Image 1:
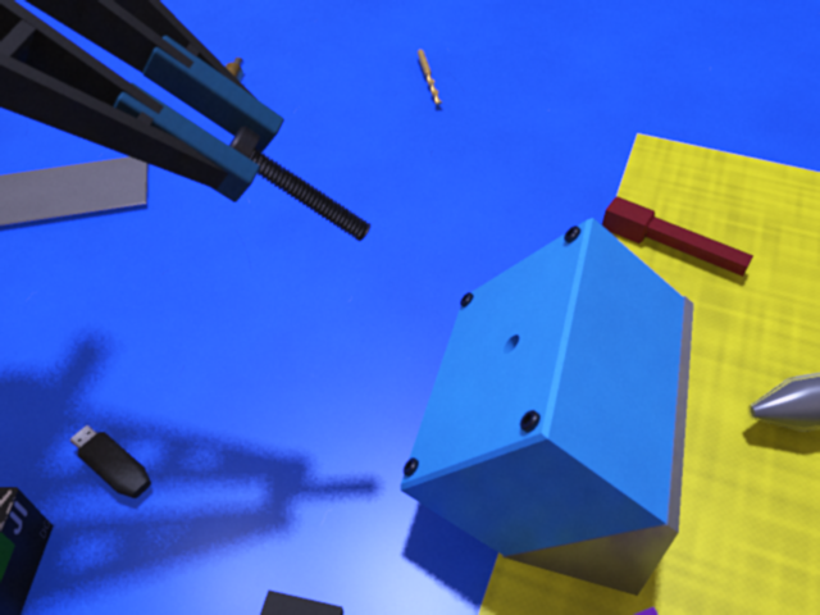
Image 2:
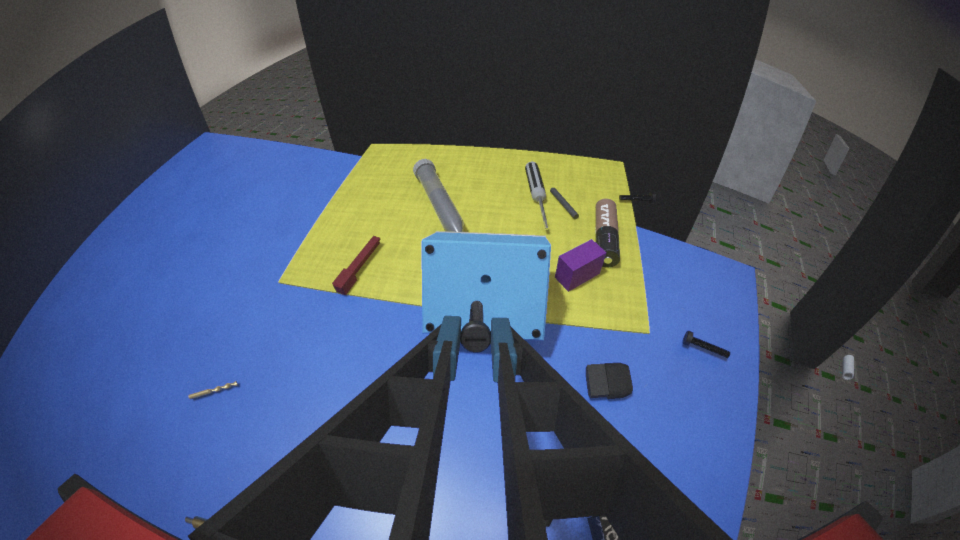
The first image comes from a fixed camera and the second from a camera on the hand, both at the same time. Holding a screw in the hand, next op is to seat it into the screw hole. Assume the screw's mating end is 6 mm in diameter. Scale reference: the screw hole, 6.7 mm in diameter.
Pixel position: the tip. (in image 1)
x=365, y=233
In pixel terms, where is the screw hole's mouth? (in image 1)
x=511, y=344
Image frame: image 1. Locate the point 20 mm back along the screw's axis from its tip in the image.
x=302, y=191
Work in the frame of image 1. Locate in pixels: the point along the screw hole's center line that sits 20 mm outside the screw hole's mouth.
x=460, y=305
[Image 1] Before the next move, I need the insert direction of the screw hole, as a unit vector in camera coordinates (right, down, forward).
[0.77, 0.56, 0.31]
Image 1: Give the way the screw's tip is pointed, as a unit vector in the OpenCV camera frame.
[0.79, 0.50, 0.37]
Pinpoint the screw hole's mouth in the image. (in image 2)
x=485, y=279
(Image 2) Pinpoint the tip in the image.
x=476, y=306
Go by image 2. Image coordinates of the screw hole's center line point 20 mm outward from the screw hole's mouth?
x=483, y=288
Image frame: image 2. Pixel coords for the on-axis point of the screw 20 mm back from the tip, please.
x=476, y=320
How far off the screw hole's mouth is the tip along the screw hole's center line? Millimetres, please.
54 mm
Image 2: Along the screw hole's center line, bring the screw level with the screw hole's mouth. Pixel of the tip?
x=485, y=279
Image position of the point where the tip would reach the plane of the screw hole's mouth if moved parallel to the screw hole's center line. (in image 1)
x=511, y=344
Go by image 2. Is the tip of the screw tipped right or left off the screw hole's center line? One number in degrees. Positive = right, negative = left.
-5
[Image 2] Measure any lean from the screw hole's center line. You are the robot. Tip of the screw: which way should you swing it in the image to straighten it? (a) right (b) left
a
